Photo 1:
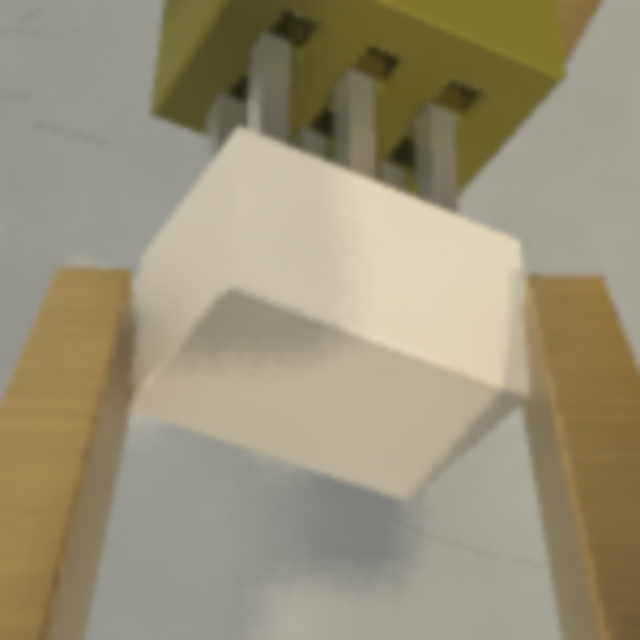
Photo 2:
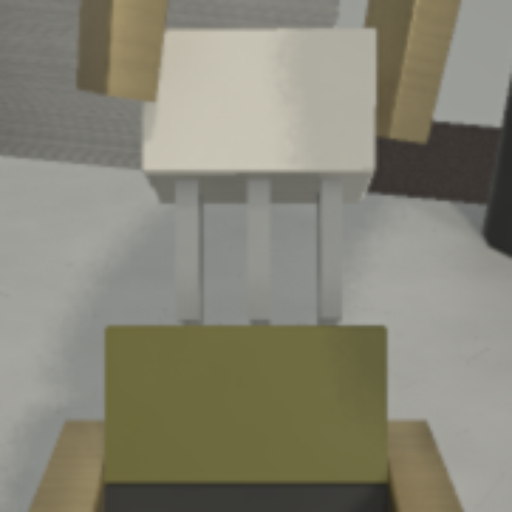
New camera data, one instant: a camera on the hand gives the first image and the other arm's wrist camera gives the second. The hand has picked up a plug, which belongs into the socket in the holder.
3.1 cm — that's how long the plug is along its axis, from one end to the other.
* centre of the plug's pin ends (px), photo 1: [330, 112]
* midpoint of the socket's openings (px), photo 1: [354, 98]
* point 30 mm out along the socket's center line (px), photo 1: [354, 378]
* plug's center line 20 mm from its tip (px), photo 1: [328, 290]
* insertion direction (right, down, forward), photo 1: [0.03, -0.76, 0.65]
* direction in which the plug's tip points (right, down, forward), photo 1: [0.03, -0.76, 0.65]
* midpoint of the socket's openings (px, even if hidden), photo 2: [246, 332]
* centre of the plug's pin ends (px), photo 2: [259, 322]
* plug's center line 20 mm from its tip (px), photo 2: [259, 149]
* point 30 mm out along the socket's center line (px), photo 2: [246, 68]
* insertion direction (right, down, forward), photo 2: [0.00, 1.00, 0.01]
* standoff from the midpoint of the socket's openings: 1.2 mm
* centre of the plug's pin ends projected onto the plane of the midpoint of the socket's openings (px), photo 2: [259, 333]
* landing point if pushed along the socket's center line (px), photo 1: [330, 102]

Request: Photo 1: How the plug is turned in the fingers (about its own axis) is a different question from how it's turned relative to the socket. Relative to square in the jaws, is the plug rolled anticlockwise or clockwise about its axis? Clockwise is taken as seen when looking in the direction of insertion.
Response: clockwise

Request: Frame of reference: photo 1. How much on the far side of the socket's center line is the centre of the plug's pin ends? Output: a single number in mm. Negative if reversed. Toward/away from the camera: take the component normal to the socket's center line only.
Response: 0.5

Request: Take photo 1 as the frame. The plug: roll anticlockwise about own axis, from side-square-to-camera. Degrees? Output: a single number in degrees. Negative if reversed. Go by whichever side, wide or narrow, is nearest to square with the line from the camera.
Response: -29
